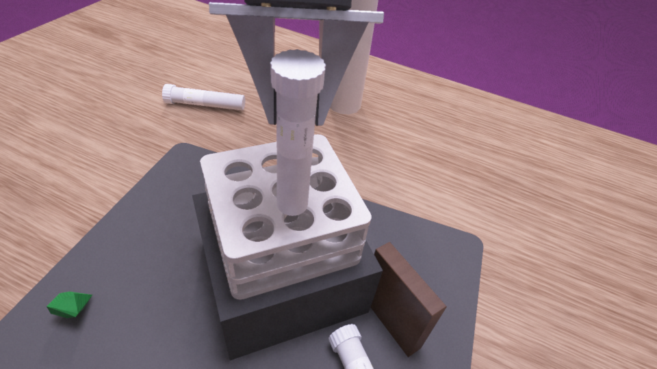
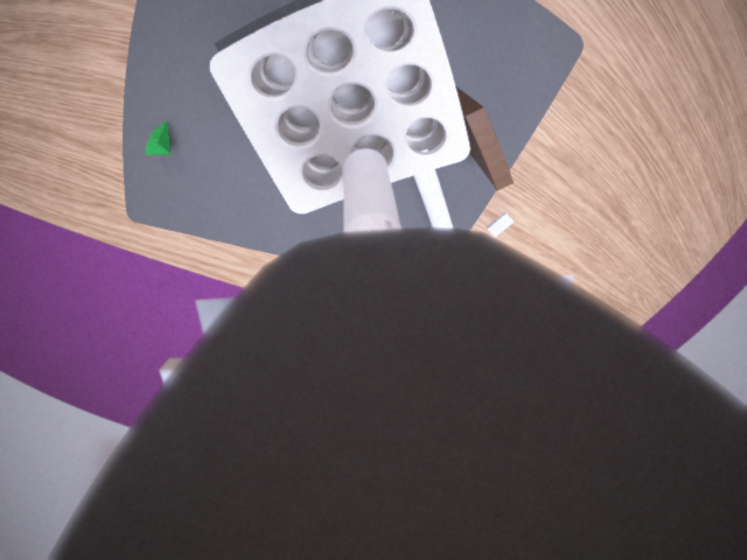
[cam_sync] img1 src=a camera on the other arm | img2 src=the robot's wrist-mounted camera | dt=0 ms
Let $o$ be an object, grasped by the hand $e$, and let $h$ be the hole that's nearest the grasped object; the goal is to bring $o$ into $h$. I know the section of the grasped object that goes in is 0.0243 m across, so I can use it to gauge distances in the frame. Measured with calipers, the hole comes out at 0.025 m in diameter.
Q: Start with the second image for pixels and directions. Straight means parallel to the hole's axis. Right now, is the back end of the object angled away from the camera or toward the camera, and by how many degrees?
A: Away from the camera, 2 degrees
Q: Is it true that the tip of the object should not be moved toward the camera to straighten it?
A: Yes
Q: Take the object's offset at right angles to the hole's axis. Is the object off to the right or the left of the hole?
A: It's off to the left.
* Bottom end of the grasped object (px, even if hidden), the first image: (292, 204)
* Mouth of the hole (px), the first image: (299, 217)
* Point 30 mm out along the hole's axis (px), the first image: (300, 192)
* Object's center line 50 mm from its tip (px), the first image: (294, 159)
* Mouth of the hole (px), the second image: (373, 155)
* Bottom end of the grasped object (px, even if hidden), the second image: (365, 167)
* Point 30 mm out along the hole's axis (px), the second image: (377, 177)
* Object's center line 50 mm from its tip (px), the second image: (371, 219)
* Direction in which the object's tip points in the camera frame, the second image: [-0.08, -0.73, 0.67]
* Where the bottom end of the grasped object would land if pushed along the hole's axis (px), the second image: (363, 155)
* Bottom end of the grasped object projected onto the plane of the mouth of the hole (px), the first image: (292, 217)
